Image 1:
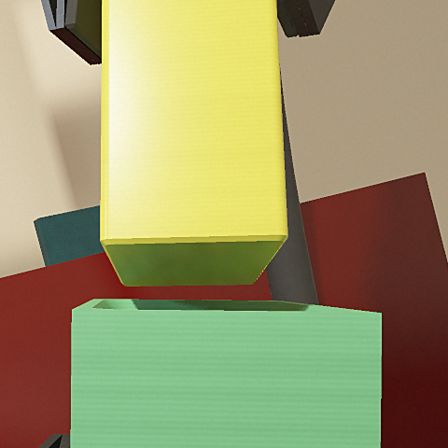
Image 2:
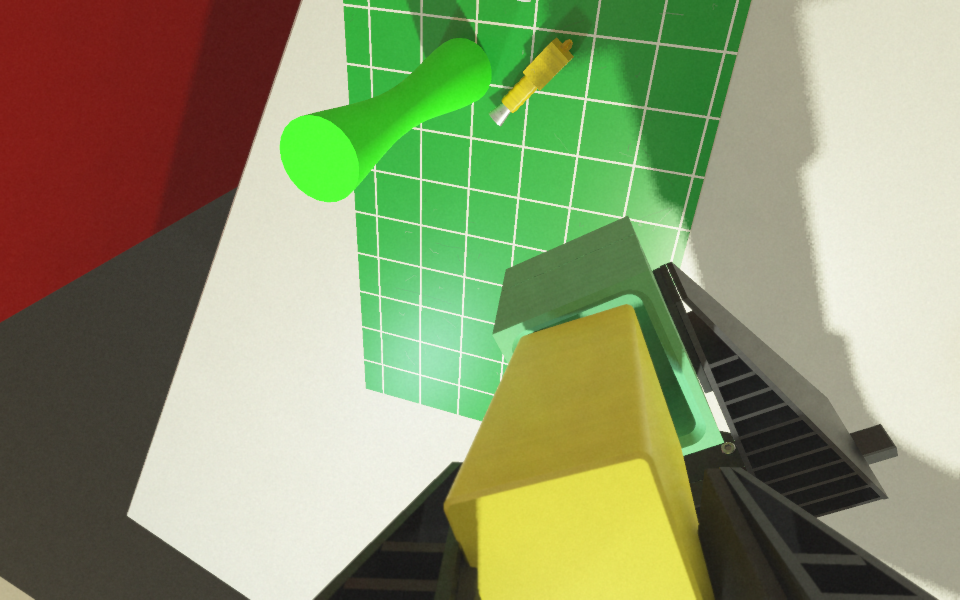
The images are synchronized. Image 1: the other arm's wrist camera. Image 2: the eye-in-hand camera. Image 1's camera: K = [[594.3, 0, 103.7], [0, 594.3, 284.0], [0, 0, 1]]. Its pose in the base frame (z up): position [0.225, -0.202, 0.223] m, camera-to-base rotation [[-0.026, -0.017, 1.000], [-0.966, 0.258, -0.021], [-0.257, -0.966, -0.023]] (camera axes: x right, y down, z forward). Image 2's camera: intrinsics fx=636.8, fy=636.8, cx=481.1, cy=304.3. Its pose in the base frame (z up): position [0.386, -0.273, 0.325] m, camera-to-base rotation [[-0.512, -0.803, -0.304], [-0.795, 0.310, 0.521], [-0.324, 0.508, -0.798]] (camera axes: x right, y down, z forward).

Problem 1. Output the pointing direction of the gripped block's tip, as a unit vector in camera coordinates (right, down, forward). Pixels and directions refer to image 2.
[0.19, -0.25, 0.95]

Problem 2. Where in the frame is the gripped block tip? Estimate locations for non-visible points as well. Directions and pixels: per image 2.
(599, 394)

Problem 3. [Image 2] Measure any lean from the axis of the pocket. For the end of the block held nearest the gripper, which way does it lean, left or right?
left

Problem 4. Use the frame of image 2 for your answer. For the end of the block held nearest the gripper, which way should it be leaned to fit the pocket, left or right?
right

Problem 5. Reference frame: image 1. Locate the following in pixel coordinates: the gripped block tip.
(189, 267)

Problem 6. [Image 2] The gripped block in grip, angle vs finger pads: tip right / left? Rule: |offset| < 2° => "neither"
Right

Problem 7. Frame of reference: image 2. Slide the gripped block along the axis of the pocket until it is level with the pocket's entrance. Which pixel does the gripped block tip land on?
(598, 380)

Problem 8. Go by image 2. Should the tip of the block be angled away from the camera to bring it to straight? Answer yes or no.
no

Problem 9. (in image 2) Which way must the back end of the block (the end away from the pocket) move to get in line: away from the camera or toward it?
Away from the camera

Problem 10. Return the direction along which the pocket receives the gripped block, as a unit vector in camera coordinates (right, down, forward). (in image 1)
[-0.01, 1.00, 0.00]

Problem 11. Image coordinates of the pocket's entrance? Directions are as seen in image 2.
(610, 389)

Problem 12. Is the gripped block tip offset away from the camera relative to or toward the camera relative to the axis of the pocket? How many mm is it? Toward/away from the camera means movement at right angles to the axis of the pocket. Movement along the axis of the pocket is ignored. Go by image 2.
Toward, 2.5 mm

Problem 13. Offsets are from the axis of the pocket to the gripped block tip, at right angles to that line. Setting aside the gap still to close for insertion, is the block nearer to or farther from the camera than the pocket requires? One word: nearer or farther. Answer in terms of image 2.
nearer

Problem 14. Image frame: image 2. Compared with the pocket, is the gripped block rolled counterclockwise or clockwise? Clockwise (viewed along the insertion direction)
Clockwise

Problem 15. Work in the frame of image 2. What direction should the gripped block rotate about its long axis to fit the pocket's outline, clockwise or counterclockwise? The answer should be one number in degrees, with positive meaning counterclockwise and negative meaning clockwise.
4.6

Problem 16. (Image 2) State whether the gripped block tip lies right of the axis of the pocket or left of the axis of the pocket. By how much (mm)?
Left, 2.2 mm

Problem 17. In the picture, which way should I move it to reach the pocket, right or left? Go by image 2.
right

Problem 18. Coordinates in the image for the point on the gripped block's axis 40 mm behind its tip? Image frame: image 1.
(185, 35)

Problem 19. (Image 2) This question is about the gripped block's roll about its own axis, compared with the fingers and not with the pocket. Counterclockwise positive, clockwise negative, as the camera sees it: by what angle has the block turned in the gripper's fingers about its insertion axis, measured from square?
20.6°

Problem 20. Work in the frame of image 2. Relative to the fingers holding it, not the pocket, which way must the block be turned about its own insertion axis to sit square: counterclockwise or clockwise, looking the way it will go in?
Clockwise

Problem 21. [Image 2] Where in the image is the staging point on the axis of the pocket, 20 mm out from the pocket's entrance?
(618, 444)

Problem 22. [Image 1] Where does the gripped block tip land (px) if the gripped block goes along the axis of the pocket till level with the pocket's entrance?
(189, 303)

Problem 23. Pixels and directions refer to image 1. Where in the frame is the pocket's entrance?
(201, 304)

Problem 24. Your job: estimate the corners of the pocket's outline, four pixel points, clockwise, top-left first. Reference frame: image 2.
(515, 342), (638, 293), (701, 434), (585, 473)

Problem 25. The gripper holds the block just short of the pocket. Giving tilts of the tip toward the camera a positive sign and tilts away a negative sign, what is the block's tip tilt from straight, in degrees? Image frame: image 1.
+10.1°

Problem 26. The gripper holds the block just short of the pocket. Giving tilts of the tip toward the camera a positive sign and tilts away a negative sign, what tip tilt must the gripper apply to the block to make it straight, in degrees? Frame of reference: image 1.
-10.1°

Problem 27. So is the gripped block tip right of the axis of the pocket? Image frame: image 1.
No

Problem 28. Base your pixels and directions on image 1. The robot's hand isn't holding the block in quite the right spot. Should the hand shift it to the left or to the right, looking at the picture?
It should shift it to the right.
